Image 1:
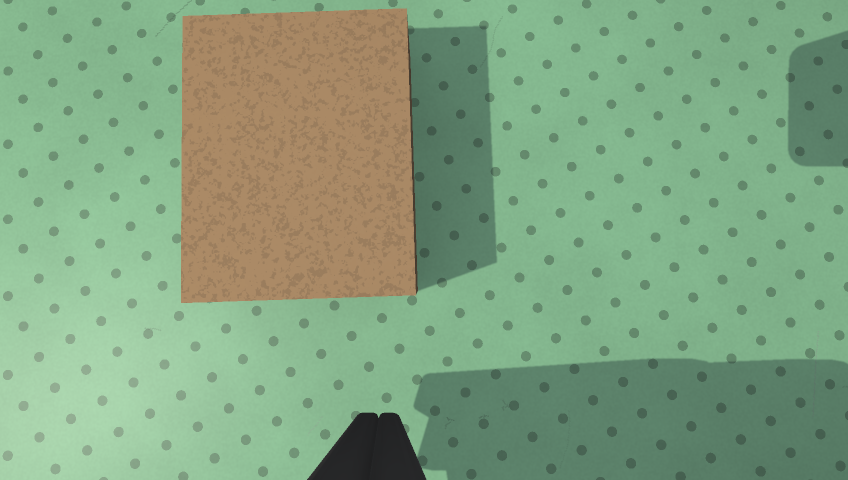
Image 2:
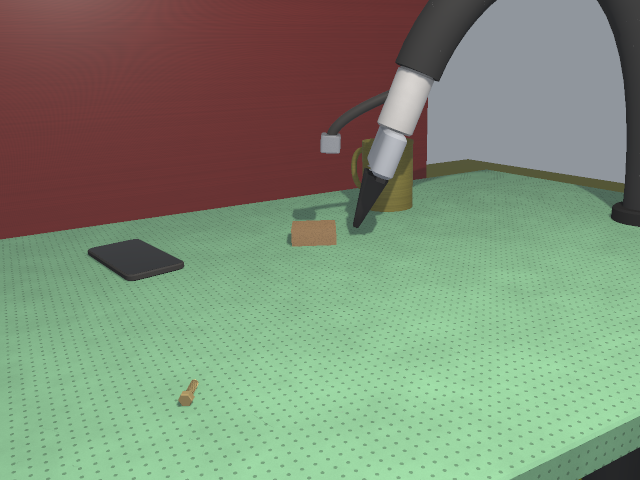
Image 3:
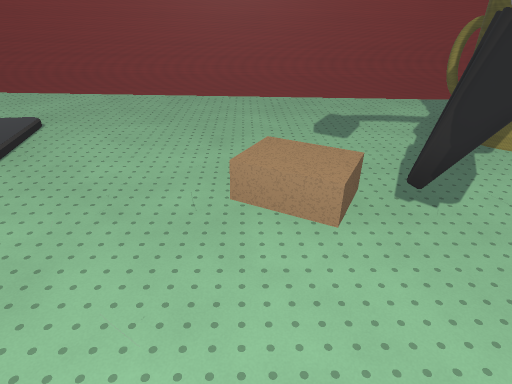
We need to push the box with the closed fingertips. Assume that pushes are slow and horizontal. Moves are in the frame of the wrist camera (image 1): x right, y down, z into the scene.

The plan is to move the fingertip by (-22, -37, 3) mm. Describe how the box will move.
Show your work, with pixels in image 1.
The push goes from (379, 425) to (281, 252).
In image 1, it goes mostly up.
The center of mass is at (310, 165). Projected to the push's height, it's at (307, 162).
The push's line passes left of the center of mass.
Pushing up, left of the center of mass, turns it clockwise.
Answer: It slides, and turns clockwise by about 10° (seen from above).

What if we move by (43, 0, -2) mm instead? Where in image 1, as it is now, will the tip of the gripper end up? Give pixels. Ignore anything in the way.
(581, 428)

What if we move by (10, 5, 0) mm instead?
(424, 450)
